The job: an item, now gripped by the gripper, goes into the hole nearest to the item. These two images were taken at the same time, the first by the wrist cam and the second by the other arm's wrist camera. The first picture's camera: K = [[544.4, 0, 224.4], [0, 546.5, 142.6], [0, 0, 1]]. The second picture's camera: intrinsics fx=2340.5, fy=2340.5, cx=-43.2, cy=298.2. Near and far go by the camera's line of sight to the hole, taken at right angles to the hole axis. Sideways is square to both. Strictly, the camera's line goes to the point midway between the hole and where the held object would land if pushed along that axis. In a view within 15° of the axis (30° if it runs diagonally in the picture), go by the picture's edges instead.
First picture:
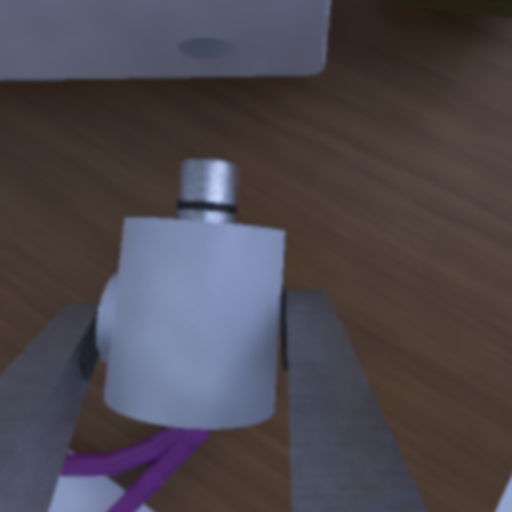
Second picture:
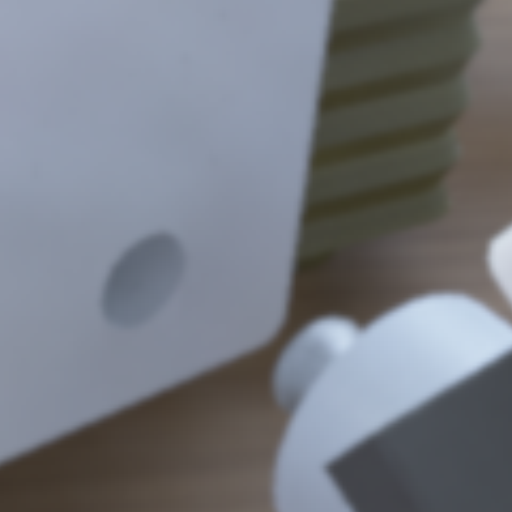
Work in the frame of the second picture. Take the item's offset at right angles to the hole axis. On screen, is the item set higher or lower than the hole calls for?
higher
